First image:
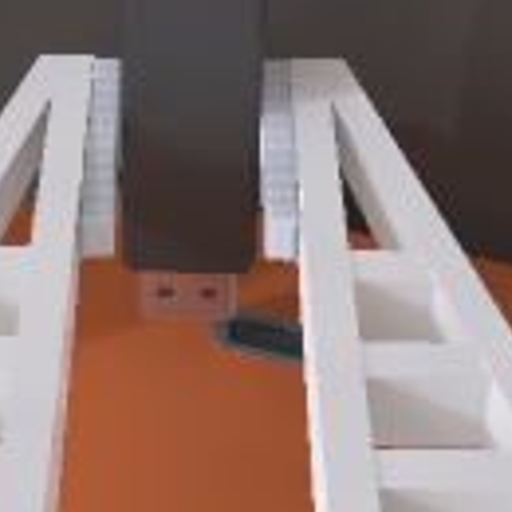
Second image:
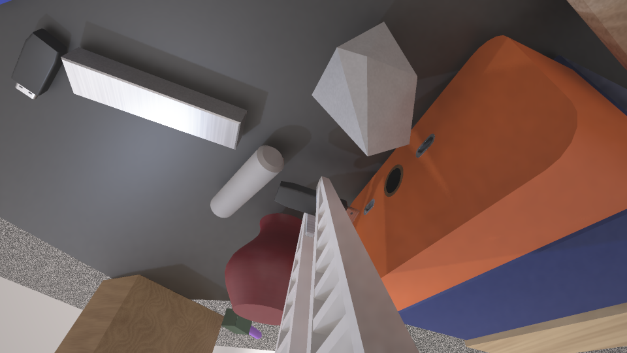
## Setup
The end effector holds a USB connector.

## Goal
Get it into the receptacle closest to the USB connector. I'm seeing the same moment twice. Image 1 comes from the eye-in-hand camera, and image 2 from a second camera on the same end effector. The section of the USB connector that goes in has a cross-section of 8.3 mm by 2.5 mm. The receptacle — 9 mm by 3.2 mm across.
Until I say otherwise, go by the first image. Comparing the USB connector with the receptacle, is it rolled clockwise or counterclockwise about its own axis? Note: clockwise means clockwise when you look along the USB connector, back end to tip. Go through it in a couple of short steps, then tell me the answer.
Across its tip, its midline runs from [140, 311] to [234, 312]
Matched to the receptacle, that would run from [142, 301] to [233, 322]
So it's rolled about 17° counterclockwise
Final answer: Counterclockwise
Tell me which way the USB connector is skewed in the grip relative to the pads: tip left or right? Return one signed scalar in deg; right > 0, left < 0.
0
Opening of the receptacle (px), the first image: [270, 338]
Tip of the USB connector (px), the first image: [187, 311]
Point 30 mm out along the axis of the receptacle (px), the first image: [285, 57]
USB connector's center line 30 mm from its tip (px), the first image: [192, 22]
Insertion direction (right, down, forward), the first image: [-0.01, 0.86, 0.51]
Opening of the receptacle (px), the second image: [369, 207]
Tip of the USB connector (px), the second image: [355, 216]
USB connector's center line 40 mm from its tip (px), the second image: [278, 191]
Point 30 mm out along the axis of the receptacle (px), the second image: [311, 187]
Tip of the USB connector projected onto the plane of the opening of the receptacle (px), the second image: [362, 218]
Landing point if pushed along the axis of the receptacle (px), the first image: [187, 341]
